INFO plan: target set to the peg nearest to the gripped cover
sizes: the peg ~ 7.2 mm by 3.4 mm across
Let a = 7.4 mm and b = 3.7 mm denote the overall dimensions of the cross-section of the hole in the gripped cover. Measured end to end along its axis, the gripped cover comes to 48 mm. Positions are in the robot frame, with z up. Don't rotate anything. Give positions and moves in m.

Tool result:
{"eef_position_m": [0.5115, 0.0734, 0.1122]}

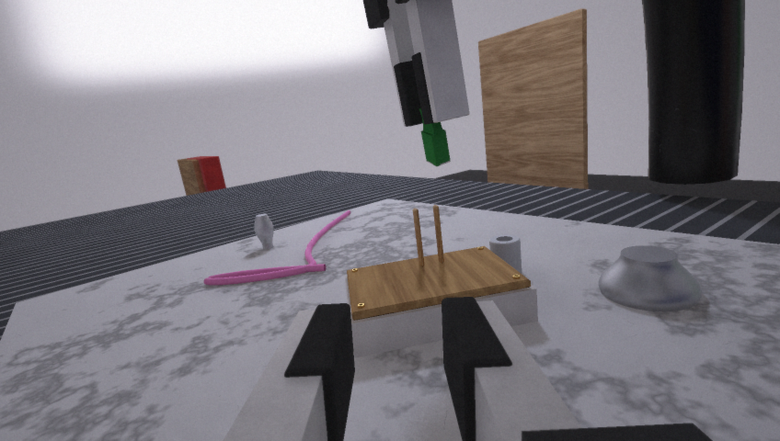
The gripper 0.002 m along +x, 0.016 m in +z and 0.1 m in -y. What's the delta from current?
[0.0020, -0.1000, 0.0160]
